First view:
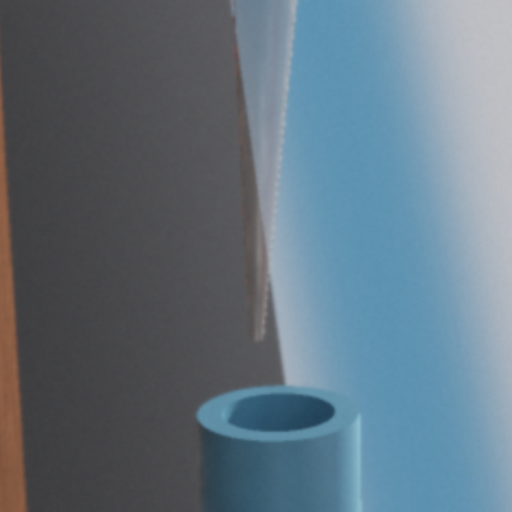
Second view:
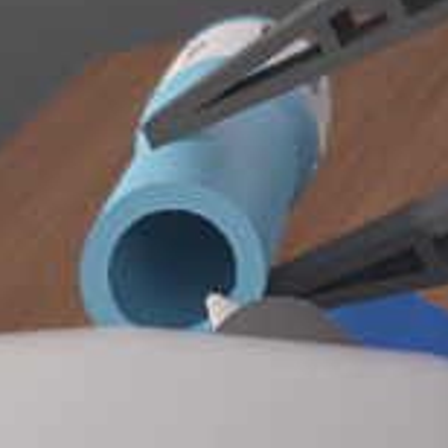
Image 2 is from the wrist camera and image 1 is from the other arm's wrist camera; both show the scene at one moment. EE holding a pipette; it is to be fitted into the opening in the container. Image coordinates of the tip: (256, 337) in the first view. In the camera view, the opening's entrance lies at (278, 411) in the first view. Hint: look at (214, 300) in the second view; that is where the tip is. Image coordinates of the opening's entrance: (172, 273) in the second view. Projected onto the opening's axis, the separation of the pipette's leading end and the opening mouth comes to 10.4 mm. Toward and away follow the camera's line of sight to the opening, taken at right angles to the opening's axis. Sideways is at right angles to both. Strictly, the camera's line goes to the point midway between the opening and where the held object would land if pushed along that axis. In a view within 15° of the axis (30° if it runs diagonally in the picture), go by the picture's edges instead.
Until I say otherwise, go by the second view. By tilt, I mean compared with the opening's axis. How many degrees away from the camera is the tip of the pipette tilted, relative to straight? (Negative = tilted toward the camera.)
13°

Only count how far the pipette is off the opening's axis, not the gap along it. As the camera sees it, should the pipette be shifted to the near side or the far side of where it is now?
the far side

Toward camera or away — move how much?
2 mm away from the camera.

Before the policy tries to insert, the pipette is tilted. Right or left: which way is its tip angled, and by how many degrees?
Left, 8 degrees

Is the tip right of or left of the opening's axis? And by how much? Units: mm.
5 mm right

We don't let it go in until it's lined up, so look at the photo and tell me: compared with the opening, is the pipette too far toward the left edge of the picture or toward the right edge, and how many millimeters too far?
Toward the right edge, 5 mm
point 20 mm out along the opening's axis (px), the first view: (275, 245)
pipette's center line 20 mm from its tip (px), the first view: (260, 176)
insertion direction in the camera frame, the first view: [0.01, 1.00, 0.10]
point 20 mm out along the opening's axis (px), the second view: (146, 332)
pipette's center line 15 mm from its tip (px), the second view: (230, 321)
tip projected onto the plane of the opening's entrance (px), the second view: (225, 271)
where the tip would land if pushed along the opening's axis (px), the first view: (257, 426)

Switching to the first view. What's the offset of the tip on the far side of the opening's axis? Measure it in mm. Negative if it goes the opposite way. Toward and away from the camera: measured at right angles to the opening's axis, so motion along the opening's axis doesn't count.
-5

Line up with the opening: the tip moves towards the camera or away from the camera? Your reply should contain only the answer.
away

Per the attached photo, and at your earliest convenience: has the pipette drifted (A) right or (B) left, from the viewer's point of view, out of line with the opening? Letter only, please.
B

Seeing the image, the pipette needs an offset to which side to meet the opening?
The right
